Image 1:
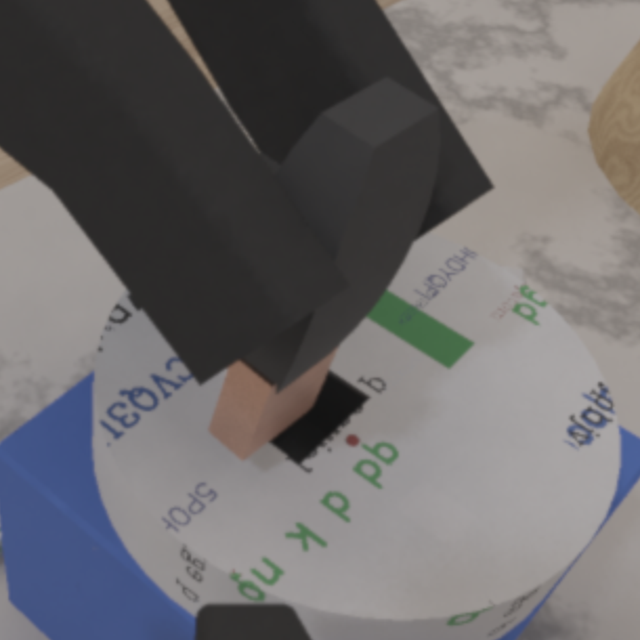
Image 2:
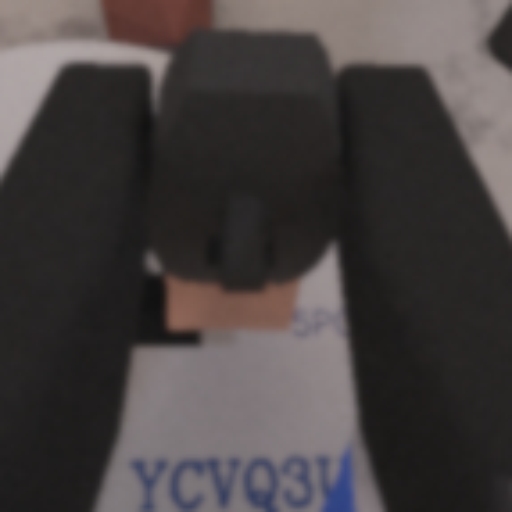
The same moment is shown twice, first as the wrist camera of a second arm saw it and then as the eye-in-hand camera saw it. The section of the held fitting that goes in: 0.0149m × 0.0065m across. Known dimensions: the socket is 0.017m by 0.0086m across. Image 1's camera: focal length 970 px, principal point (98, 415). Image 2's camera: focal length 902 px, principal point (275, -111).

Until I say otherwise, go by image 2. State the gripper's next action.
Swing the held fitting's back end 4° right and 3° towards the camera, pivoting on its bottom. Roll it 2° counterclockwise, as seen from its back end. Move the held fitting 12 mm left. Then guide it straight in.

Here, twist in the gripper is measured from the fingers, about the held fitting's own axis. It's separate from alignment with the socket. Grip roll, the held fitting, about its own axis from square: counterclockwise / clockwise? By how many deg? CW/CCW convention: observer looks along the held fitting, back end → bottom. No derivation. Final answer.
0°
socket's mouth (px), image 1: (311, 412)
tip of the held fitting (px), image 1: (259, 421)
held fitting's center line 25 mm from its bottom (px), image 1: (308, 295)
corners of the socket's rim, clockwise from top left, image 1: (253, 428), (321, 366), (367, 397), (299, 461)
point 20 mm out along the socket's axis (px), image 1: (339, 321)
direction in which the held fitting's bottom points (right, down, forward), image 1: [-0.10, 0.61, 0.79]
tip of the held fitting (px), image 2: (229, 304)
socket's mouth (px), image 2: (133, 308)
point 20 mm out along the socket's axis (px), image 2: (138, 248)
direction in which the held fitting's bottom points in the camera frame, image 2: [-0.08, 0.73, 0.68]
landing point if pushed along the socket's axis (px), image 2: (223, 322)
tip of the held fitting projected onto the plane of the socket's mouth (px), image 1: (252, 450)

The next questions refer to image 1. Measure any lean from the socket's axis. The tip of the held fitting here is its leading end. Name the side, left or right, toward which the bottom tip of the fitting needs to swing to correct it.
right

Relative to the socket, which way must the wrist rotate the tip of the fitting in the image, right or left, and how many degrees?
Right, 5 degrees

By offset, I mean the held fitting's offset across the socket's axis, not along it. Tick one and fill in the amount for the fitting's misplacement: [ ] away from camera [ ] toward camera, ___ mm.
Toward camera, 10 mm
